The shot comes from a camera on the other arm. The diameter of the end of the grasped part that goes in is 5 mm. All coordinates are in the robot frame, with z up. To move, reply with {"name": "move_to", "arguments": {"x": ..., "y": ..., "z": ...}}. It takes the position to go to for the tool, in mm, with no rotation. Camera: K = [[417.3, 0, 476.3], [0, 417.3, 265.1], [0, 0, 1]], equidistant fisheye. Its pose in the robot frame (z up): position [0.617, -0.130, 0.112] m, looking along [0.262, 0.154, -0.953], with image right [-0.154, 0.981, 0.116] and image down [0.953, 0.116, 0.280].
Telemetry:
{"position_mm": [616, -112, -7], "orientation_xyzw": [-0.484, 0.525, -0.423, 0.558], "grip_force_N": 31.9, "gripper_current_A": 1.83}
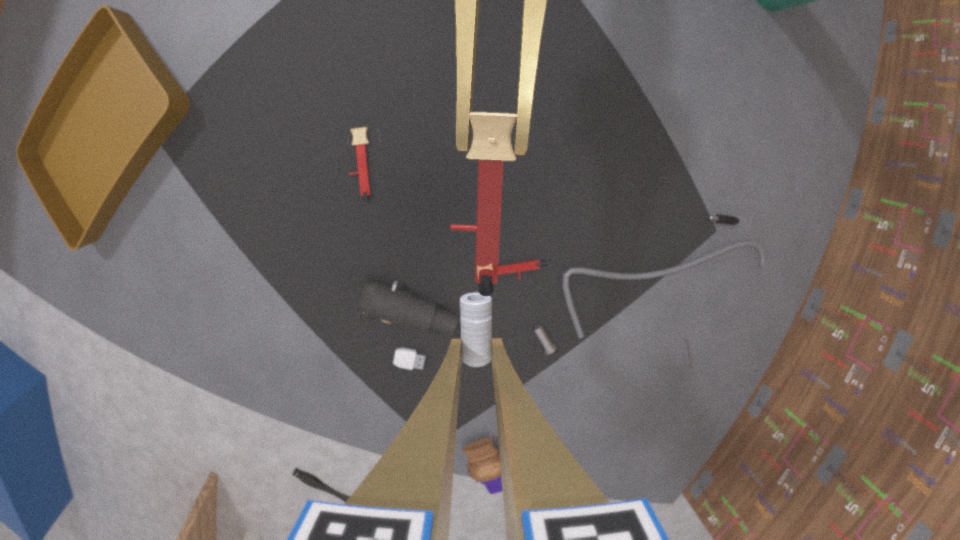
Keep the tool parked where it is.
{"name": "move_to", "arguments": {"x": 616, "y": -112, "z": -7}}

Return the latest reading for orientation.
[-0.484, 0.525, -0.423, 0.558]
